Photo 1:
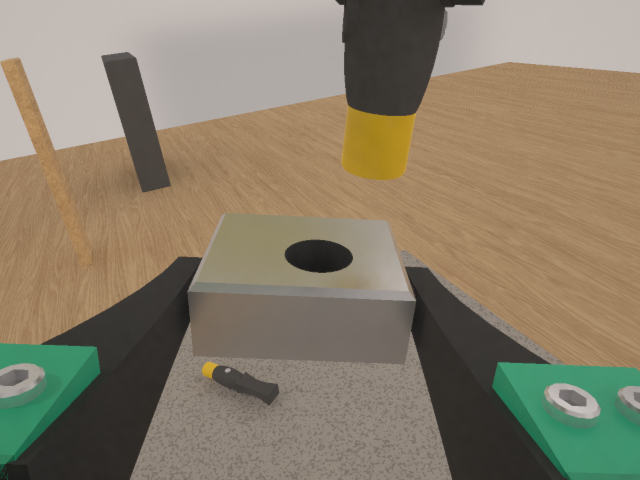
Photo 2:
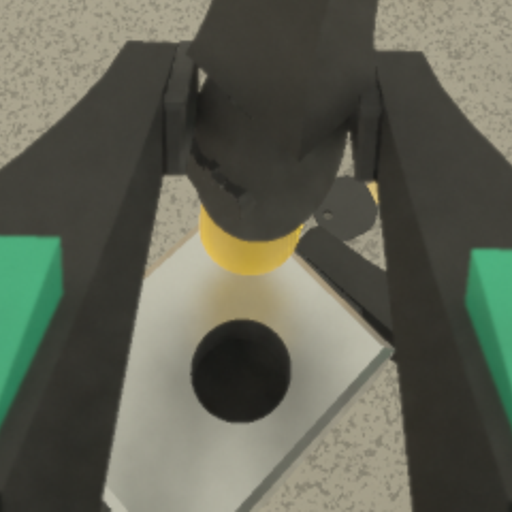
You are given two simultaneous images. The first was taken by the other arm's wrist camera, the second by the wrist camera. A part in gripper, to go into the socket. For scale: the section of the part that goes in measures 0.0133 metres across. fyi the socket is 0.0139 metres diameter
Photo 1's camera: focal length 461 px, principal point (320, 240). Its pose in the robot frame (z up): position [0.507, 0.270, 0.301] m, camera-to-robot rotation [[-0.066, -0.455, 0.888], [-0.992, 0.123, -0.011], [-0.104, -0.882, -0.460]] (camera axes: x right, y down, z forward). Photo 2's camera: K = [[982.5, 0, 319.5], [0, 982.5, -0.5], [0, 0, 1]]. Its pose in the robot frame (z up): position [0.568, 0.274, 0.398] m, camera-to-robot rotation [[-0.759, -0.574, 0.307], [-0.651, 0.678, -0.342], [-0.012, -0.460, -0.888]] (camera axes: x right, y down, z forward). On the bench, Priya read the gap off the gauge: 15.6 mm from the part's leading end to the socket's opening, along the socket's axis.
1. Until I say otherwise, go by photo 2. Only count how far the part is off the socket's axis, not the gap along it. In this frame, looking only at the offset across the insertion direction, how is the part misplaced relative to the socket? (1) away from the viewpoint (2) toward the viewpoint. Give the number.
1

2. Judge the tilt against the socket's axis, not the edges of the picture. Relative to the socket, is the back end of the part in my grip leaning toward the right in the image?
Yes
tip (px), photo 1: (372, 168)
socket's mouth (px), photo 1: (318, 255)
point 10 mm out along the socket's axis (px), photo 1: (321, 209)
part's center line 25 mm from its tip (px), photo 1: (392, 37)
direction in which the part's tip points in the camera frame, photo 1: [-0.08, 0.87, 0.48]
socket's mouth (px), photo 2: (241, 369)
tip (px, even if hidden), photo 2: (249, 227)
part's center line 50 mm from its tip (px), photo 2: (291, 25)
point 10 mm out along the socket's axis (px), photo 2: (243, 350)
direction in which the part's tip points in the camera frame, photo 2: [-0.14, 0.56, 0.82]
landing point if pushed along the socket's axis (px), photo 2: (245, 267)
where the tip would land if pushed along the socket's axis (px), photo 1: (365, 235)

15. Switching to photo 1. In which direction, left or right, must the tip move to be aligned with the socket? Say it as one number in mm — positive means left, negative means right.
9

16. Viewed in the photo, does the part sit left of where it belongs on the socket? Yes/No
No
